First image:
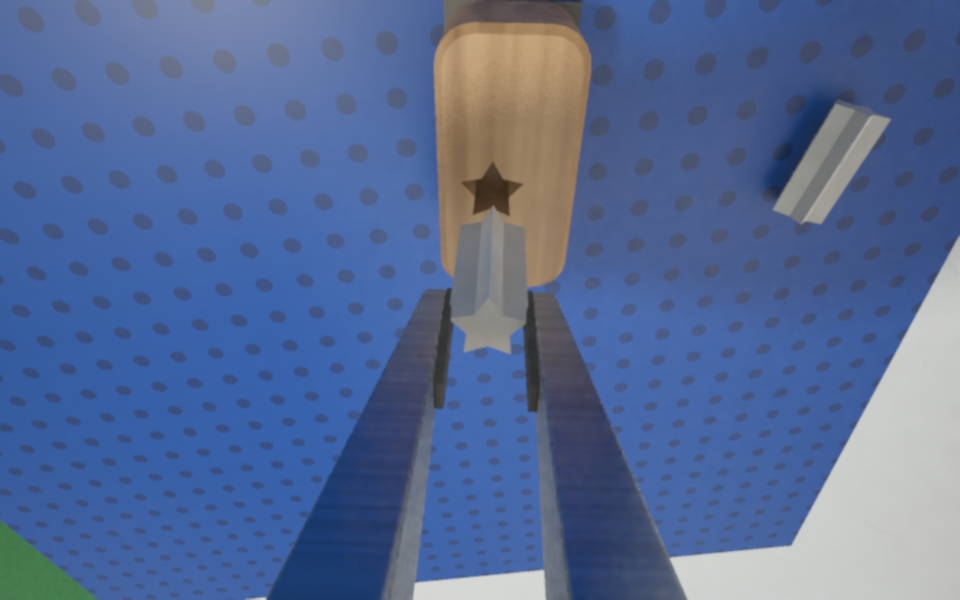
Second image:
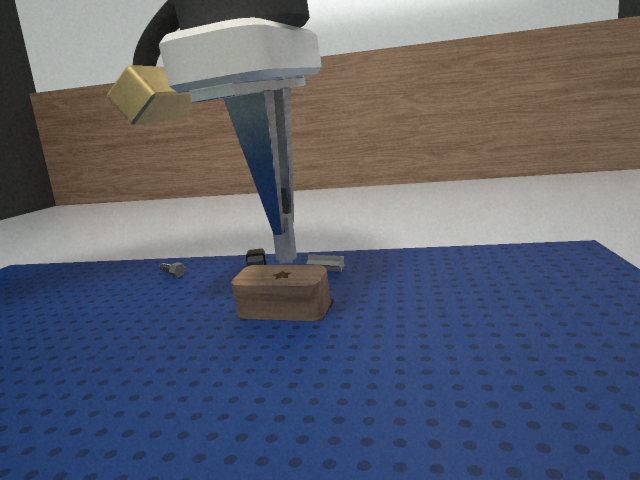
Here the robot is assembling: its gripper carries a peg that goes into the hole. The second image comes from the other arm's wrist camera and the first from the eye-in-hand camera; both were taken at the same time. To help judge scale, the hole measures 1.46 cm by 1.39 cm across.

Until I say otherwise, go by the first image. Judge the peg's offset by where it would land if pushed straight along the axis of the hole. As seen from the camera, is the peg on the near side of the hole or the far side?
far

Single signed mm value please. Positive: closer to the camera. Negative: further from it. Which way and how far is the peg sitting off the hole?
-5

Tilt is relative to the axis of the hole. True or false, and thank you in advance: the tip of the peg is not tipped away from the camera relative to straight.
True

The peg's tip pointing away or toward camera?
toward
